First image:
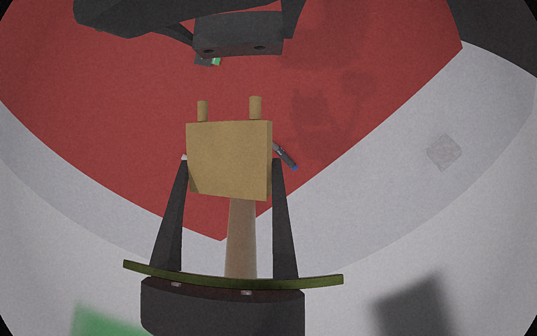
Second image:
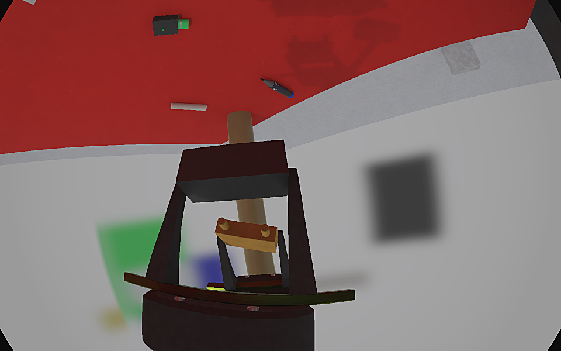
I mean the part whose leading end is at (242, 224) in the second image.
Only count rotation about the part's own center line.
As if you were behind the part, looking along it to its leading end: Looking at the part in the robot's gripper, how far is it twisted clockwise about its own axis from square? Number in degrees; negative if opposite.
-12.8
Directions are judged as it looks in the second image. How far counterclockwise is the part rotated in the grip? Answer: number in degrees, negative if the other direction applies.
-12.8
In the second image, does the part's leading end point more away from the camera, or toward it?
toward
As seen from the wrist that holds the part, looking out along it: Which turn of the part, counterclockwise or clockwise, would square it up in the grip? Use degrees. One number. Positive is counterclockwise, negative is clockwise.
-12.8
